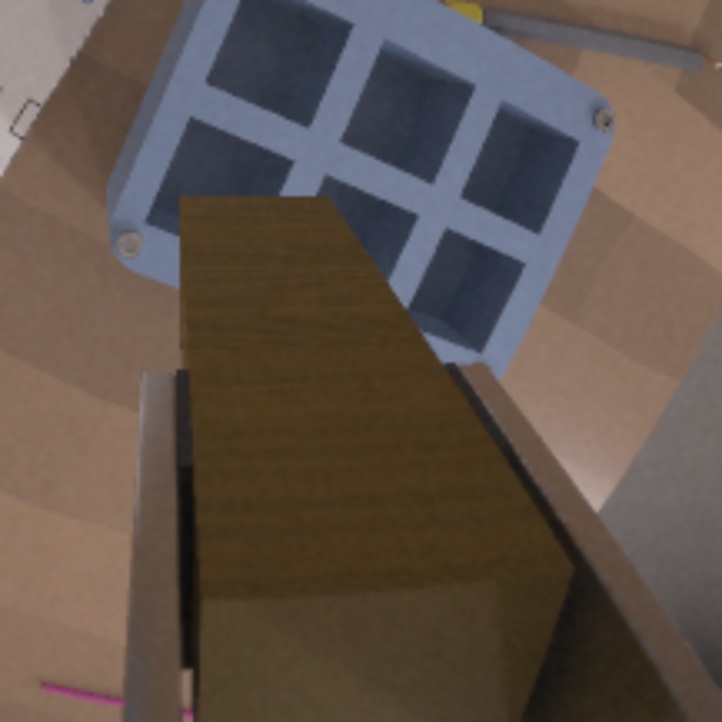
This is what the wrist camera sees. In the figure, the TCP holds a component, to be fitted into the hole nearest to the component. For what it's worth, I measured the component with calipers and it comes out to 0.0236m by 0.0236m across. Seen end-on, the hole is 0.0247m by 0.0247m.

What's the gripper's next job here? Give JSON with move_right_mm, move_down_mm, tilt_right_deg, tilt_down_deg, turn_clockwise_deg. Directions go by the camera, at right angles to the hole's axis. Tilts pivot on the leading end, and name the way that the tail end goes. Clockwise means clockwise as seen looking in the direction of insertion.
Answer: {"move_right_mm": 1.3, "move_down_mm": -3.8, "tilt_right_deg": 5, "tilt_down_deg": -4, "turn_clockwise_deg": 24}

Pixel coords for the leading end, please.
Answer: (252, 265)

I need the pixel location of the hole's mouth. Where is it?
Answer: (220, 191)

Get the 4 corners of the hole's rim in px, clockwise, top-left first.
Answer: (190, 116), (295, 160), (248, 264), (144, 223)

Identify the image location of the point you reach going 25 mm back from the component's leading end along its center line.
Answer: (270, 329)

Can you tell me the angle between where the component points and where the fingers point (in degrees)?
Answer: 0

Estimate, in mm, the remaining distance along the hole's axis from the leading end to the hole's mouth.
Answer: Hard to tell from nearly end-on: roughly 38 to 57 mm. A side view would help.

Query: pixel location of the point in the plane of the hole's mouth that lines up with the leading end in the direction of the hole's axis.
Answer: (214, 209)

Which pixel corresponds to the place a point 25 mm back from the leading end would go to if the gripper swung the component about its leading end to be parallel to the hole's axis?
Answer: (287, 317)
